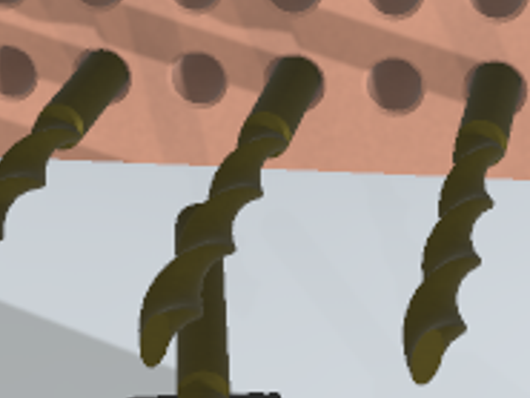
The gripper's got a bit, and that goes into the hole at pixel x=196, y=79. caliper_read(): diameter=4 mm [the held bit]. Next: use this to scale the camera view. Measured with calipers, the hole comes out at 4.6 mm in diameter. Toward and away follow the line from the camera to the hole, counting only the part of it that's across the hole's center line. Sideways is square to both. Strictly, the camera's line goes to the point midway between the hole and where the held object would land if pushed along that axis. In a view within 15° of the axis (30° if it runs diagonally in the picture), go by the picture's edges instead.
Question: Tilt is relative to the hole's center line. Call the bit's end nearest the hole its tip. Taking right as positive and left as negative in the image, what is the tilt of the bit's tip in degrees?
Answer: -13.0°
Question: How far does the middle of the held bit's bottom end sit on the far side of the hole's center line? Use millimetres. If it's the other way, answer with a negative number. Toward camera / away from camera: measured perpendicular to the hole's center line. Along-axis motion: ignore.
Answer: 10
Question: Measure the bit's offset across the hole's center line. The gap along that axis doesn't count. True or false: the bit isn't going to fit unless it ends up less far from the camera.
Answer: True
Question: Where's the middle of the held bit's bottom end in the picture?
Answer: (198, 222)
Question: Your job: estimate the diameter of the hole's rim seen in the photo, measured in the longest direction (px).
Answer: 54
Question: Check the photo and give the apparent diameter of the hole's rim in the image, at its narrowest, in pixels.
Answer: 50
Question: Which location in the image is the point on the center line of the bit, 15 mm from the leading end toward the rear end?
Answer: (200, 306)
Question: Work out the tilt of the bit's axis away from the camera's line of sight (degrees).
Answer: 26.3
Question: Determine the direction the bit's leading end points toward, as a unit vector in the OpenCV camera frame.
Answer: [-0.04, -0.40, 0.92]
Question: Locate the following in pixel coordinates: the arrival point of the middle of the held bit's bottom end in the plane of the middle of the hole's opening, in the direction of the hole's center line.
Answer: (205, 208)
